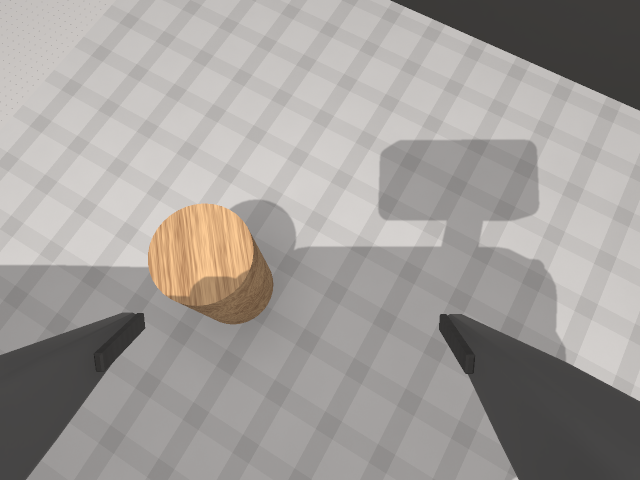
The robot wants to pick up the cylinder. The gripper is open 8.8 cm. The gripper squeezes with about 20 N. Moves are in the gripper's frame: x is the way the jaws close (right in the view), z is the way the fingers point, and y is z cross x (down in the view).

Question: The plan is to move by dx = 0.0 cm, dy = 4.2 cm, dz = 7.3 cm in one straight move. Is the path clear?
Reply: Yes.

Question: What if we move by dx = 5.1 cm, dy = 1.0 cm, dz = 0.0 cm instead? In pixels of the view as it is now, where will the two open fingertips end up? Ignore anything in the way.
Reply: (315, 351) and (606, 353)

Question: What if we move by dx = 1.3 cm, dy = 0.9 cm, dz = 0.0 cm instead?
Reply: (189, 347) and (478, 348)

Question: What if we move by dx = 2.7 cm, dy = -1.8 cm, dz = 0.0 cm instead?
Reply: (232, 263) and (537, 263)

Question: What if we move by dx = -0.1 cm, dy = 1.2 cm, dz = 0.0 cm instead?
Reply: (144, 356) and (432, 357)

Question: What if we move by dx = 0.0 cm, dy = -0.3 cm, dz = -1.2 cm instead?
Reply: (126, 326) and (450, 327)

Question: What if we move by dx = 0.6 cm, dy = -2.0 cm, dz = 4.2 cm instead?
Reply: (199, 226) and (429, 227)

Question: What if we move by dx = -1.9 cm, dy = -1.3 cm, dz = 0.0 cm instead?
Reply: (76, 279) and (376, 280)
